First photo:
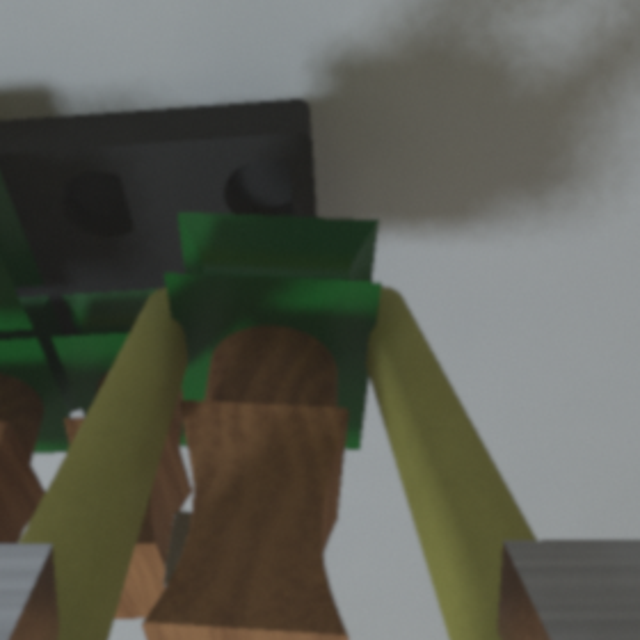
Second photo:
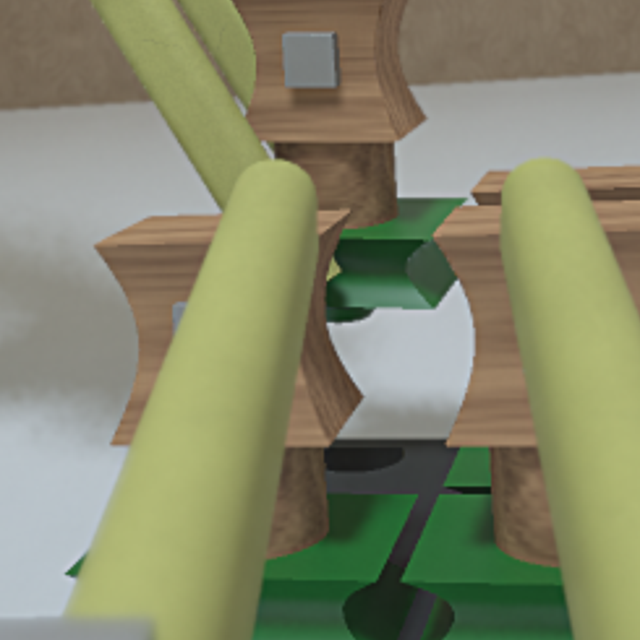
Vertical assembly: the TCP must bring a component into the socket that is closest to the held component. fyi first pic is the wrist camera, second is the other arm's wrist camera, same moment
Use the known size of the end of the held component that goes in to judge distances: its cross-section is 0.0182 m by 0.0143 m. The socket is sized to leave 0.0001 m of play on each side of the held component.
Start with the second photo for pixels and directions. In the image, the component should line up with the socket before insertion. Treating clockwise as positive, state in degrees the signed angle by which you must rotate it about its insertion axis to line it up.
-4°

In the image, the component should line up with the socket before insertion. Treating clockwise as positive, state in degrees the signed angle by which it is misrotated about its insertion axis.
+4°

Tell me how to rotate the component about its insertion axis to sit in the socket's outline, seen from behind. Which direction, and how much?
Counterclockwise, 4 degrees

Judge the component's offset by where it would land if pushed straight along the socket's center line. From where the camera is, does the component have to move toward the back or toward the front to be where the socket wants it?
front

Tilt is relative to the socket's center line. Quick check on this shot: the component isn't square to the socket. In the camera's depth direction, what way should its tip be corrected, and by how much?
Toward the camera, 4°

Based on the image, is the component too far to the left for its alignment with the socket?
Yes

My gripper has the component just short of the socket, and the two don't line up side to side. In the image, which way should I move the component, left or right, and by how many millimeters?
Right, 1 mm
